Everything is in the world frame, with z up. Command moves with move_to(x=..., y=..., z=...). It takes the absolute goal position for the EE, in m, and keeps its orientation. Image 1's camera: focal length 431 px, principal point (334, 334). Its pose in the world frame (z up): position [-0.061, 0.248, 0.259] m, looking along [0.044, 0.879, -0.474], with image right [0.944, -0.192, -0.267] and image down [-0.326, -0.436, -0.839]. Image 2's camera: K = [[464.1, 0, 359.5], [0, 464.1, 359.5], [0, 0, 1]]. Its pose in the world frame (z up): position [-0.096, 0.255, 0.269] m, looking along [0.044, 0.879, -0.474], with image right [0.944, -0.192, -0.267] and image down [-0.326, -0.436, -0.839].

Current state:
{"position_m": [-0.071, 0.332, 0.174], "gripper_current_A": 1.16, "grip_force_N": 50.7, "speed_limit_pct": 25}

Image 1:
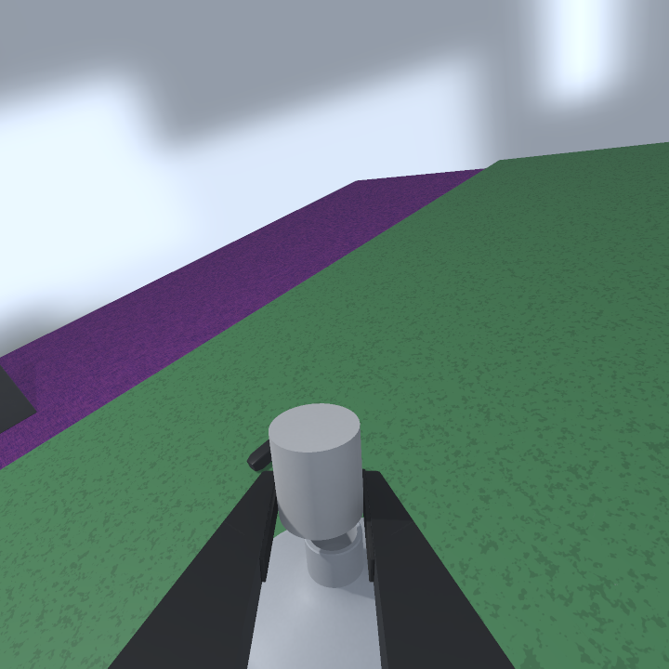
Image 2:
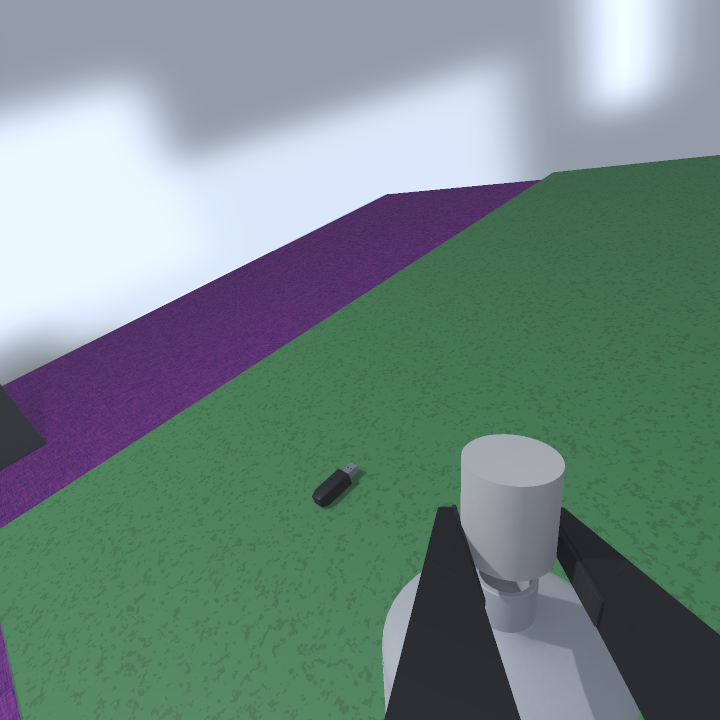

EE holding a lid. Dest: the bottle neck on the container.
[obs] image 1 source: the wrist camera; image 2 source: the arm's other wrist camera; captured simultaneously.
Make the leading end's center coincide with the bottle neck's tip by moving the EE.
move_to(x=-0.071, y=0.336, z=0.159)
